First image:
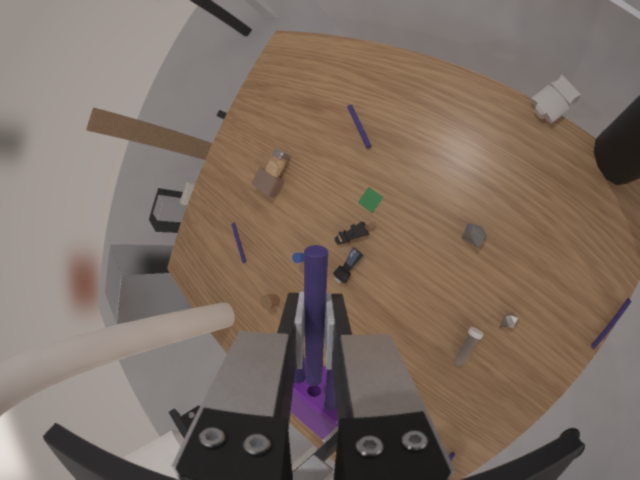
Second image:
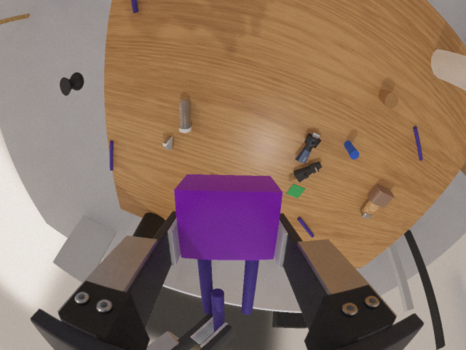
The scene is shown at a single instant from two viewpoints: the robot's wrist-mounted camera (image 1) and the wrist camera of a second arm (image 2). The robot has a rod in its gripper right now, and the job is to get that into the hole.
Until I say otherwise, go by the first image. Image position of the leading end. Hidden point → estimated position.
(313, 379)

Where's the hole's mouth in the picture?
(314, 390)

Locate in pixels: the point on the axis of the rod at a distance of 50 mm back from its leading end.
(314, 315)

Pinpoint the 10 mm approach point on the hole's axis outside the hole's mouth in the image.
(314, 383)

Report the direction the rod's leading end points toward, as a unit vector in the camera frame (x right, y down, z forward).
[-0.03, 0.90, 0.44]

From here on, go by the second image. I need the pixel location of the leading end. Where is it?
(217, 292)

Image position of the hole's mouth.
(228, 252)

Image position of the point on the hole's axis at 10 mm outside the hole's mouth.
(228, 264)

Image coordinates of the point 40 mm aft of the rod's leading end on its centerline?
(218, 322)

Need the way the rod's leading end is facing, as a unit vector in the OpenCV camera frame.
[0.03, -0.97, -0.24]

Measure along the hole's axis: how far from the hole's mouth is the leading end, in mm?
29.7 mm

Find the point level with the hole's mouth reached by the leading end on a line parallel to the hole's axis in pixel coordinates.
(216, 260)

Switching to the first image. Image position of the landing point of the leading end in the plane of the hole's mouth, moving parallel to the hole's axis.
(313, 404)

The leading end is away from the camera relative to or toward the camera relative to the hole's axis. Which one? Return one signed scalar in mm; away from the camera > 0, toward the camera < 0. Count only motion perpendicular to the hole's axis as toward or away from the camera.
-10.3
